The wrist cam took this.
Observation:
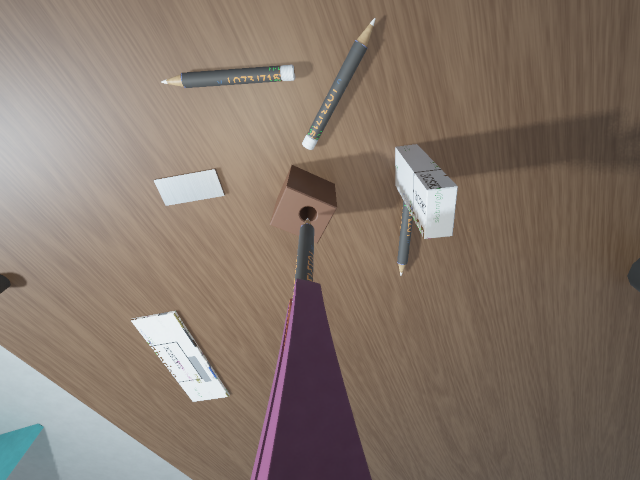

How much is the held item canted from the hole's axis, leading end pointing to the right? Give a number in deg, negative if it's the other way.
0
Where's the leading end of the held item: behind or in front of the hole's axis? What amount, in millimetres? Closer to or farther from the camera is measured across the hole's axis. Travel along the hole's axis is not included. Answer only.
1 mm behind
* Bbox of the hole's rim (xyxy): [299, 206, 317, 222]
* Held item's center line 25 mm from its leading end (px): (306, 237)
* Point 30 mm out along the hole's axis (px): (306, 236)
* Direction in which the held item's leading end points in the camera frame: [0.00, -0.53, 0.85]
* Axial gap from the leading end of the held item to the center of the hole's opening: 5 mm
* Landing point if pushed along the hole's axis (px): (308, 215)
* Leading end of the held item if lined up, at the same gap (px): (308, 217)
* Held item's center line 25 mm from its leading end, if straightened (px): (306, 237)
